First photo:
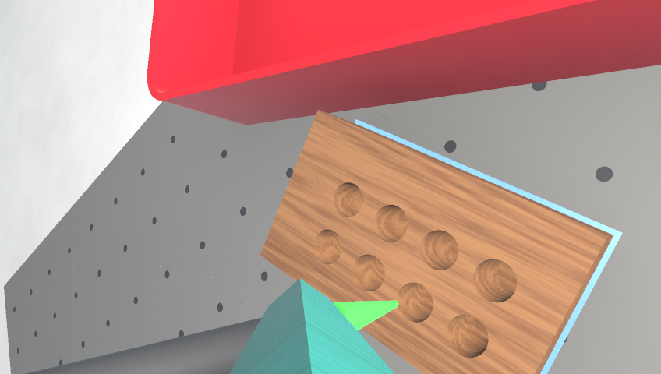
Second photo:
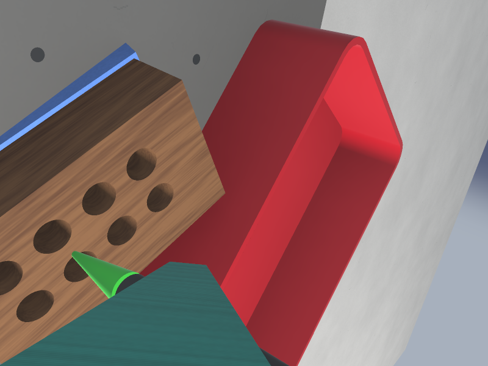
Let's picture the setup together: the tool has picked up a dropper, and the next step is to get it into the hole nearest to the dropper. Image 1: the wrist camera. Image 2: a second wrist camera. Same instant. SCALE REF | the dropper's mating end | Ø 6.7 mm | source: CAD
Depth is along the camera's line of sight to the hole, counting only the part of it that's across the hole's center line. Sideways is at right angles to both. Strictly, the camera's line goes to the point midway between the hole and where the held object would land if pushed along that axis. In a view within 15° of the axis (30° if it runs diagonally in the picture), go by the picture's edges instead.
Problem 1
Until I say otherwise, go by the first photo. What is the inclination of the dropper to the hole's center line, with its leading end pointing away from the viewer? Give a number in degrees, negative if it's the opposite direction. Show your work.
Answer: If it were straight, the dropper would be seen about 27° from end-on
It's seen about 37° from end-on
Its tail end leans 37 - 27 = 10° away from the viewer, so its leading end points toward the viewer
Answer: -10
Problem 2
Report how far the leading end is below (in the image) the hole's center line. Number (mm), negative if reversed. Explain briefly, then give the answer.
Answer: Leading end at (395, 303), hole at (414, 302)
Gap along the axis ≈ 7.9 mm
Pushed straight in, it lands at (412, 299)
Its miss has a component of 3.7 px toward the top of the picture
Scale that way ≈ 4.93 px/mm
Offset = 3.7 / 4.93 = 0.8 mm
Answer: -0.8
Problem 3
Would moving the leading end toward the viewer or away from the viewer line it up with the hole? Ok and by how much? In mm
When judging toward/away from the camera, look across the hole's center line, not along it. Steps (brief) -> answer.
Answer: The first photo: leading end at (395, 303), hole at (414, 302)
The second photo: leading end at (74, 254), hole at (52, 236)
Let g be the gap along the axis, d the offset away from the first photo's camera, and s the offset downward in the first photo
s ≈ -0.8 mm
In the first photo it looks 3.6 mm out along the axis: 0.42 g + 0.91 d + 0.01 s = 3.6
In the second photo it looks 5.4 mm out along the axis: 0.65 g - 0.54 d - 0.52 s = 5.4
Solving: g = 7.9 mm, d = 0.3 mm
Answer: Toward, 0.3 mm
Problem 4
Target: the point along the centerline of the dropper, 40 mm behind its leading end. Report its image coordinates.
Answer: (224, 352)
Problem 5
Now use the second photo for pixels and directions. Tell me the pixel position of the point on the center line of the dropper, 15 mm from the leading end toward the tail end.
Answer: (117, 282)
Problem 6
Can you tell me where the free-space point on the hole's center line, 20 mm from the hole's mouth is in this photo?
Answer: (102, 289)
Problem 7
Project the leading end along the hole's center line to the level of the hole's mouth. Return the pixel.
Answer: (56, 235)
